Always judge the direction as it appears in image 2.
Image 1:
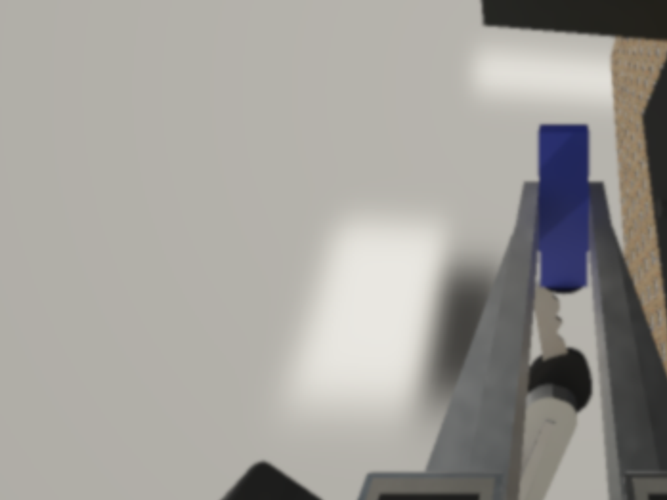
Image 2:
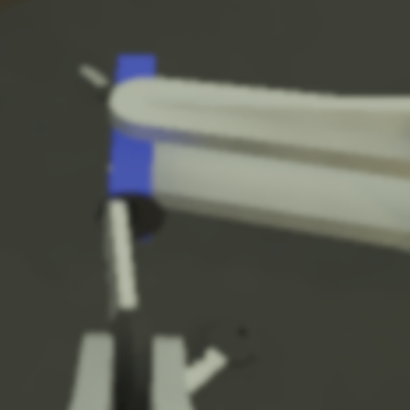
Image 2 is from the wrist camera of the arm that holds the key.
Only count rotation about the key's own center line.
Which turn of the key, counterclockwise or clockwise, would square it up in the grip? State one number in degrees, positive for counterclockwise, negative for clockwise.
+13
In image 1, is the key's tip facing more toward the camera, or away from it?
Toward
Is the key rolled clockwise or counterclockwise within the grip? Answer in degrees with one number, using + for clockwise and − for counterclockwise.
+13
